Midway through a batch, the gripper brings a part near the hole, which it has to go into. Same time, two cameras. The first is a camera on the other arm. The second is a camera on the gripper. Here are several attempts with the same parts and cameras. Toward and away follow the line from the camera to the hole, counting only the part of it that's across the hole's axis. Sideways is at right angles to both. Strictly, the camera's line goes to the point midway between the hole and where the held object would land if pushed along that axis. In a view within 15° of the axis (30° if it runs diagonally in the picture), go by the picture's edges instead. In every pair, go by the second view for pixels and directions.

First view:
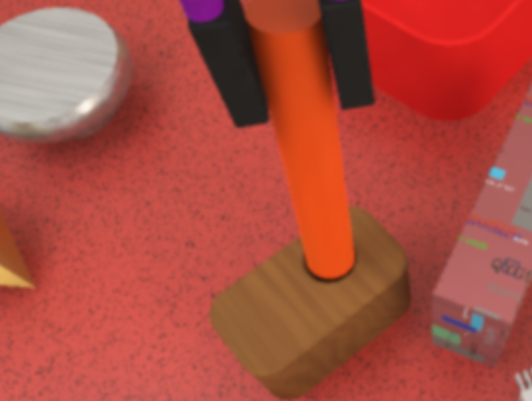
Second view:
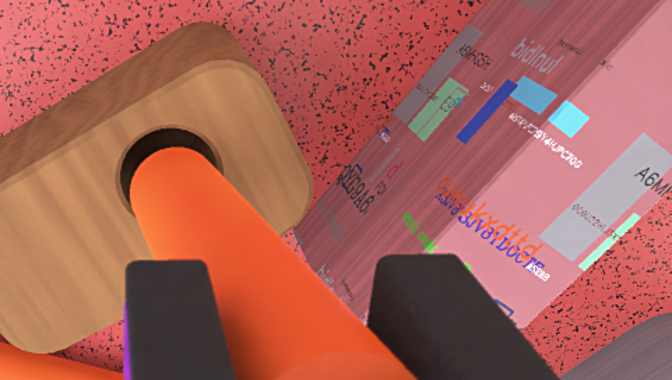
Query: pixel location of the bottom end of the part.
[174, 192]

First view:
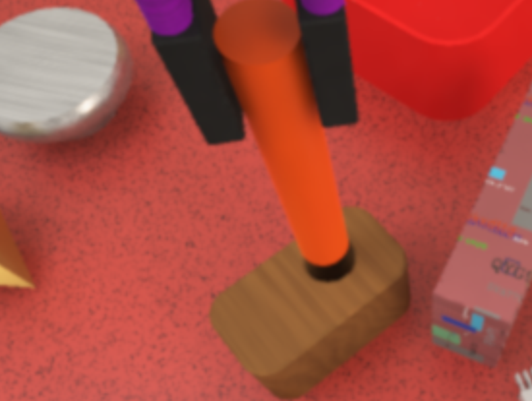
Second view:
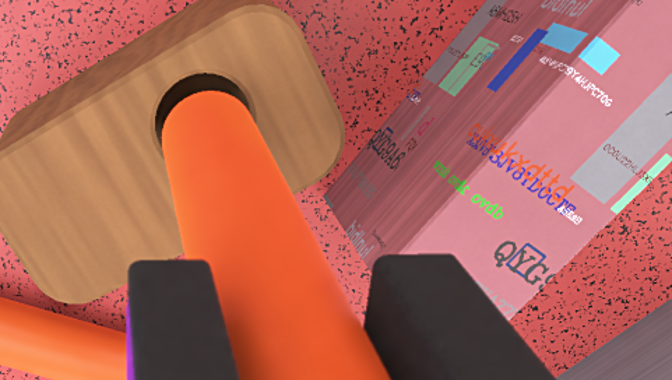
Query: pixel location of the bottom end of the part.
[207, 137]

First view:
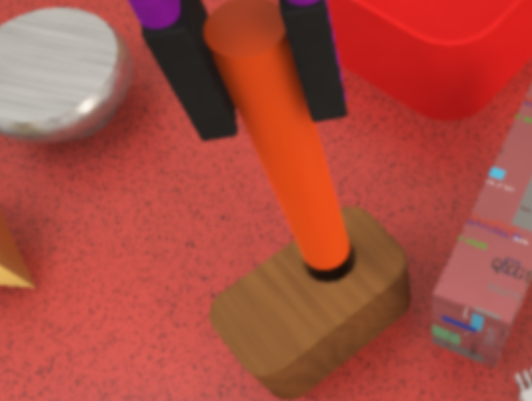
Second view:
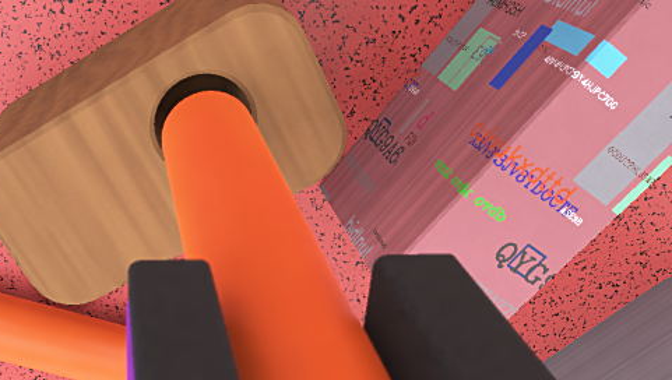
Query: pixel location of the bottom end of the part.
[207, 137]

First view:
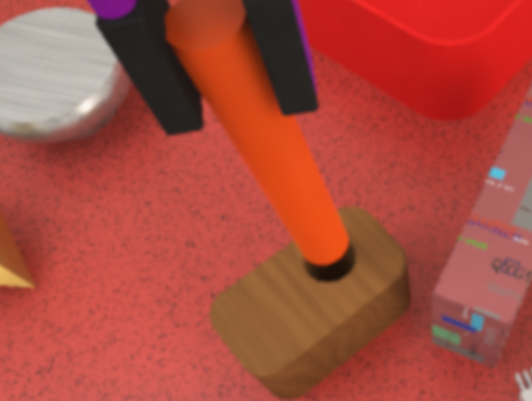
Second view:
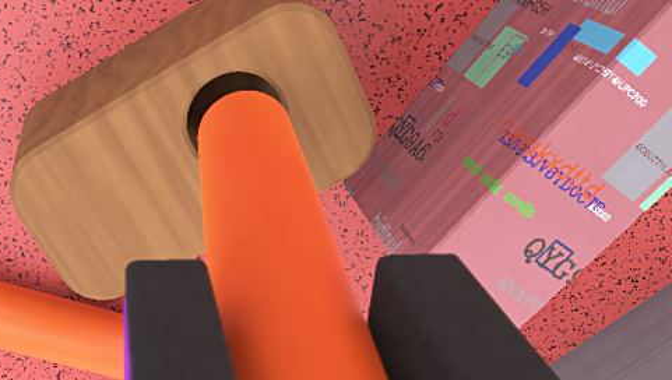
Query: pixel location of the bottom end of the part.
[244, 136]

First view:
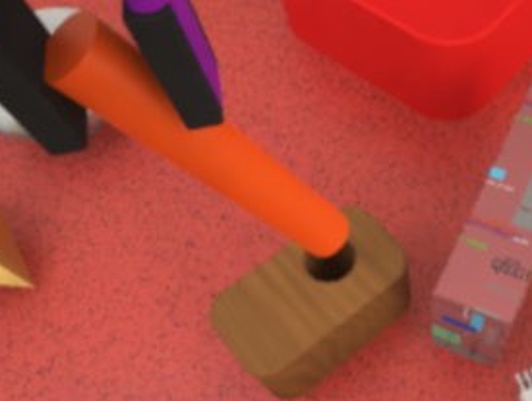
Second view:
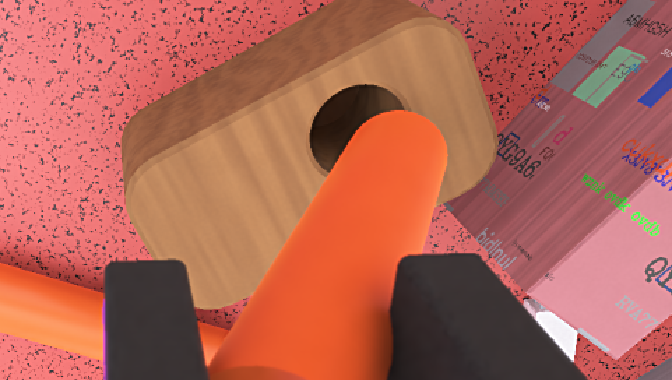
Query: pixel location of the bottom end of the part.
[395, 158]
